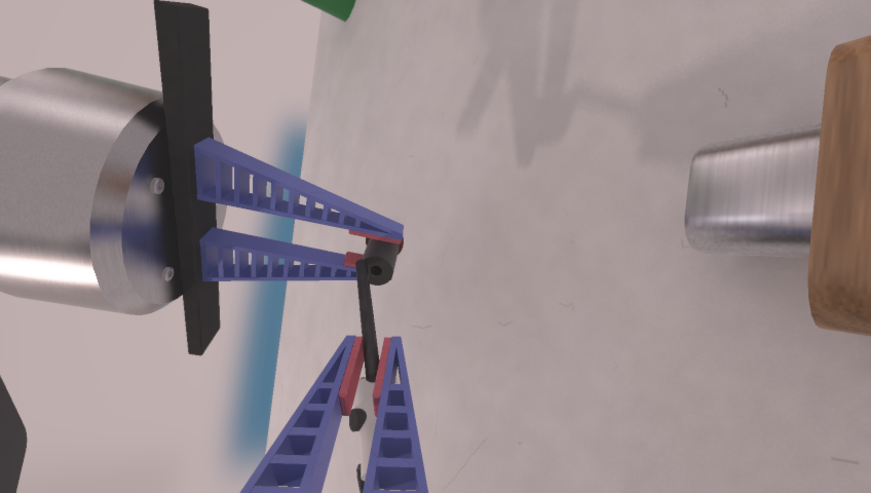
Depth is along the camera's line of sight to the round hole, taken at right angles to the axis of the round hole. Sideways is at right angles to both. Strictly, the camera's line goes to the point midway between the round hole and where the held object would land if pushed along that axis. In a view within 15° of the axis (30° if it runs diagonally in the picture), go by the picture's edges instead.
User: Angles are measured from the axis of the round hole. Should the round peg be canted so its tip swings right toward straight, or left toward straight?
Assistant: Right

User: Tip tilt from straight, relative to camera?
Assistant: 3° toward the camera.

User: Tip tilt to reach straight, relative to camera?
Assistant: 3° away from the camera.

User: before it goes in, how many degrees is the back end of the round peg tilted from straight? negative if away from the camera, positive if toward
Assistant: -3°

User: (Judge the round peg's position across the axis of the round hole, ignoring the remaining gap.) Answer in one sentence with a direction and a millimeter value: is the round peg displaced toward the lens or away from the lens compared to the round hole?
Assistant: It is displaced 2.1 mm toward the lens.

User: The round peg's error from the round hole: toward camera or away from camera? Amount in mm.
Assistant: Toward camera, 2.1 mm.

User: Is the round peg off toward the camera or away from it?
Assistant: toward

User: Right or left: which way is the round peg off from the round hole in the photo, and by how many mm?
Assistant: Left, 5.9 mm
